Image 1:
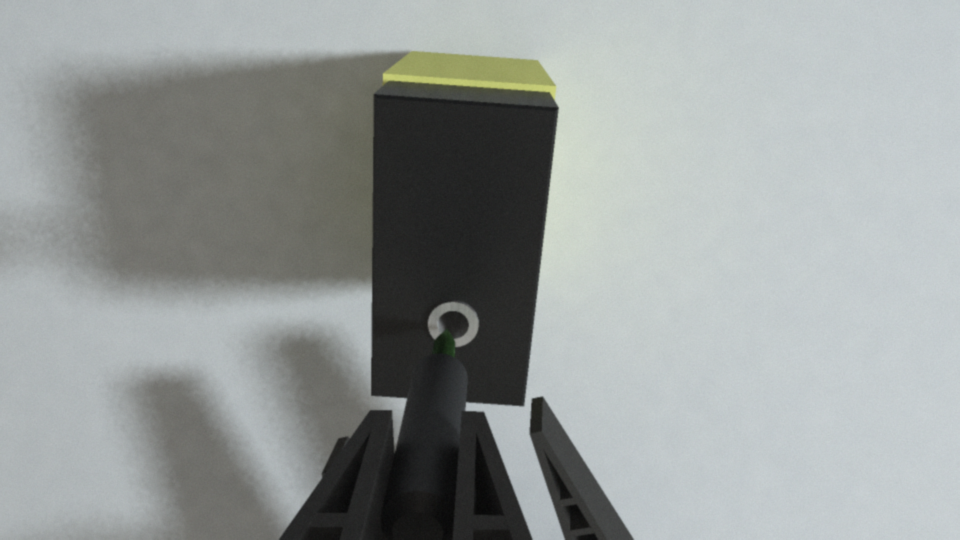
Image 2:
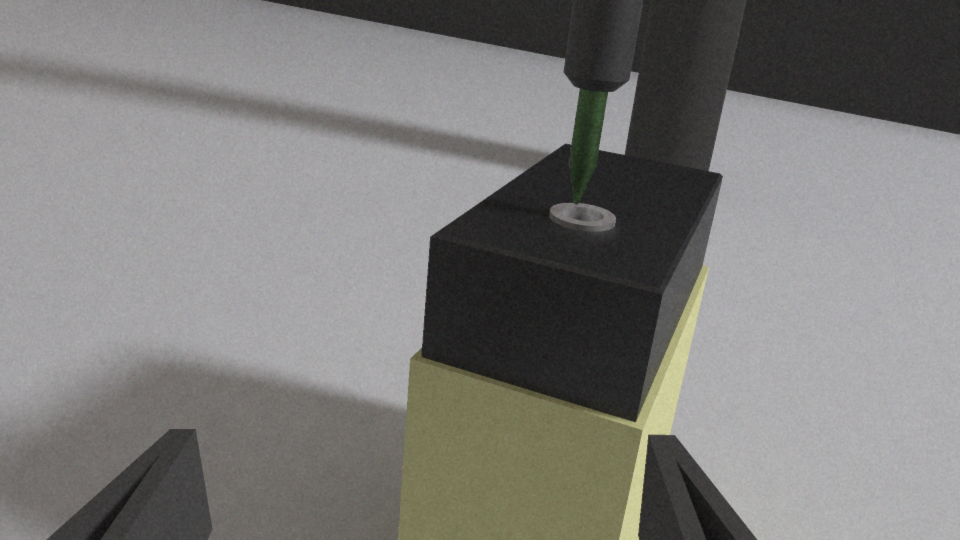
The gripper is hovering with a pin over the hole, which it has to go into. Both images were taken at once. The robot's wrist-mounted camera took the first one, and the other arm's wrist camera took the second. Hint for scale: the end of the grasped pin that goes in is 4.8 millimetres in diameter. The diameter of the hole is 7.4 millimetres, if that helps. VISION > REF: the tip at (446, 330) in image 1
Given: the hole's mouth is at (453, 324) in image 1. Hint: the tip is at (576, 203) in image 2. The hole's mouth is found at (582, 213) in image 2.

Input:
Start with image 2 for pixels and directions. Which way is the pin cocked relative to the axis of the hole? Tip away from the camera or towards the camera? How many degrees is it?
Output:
towards, 2.5°
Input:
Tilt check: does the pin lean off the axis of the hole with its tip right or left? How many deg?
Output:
left, 0.3°
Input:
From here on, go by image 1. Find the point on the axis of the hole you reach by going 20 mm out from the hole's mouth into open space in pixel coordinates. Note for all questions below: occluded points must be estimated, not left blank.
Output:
(448, 369)
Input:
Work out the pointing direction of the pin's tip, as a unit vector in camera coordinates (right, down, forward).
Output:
[0.02, -0.35, 0.94]
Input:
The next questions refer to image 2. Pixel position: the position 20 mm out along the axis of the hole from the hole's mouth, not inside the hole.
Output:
(600, 101)
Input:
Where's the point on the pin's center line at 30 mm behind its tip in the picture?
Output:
(603, 28)
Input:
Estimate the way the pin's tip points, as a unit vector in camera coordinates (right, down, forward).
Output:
[-0.10, 0.92, 0.37]
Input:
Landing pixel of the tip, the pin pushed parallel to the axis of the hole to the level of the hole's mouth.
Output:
(574, 213)
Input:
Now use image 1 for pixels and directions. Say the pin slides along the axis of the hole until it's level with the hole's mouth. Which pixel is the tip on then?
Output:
(447, 326)
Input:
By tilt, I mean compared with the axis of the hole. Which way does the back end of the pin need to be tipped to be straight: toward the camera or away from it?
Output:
The back end needs to be tipped away from the camera.
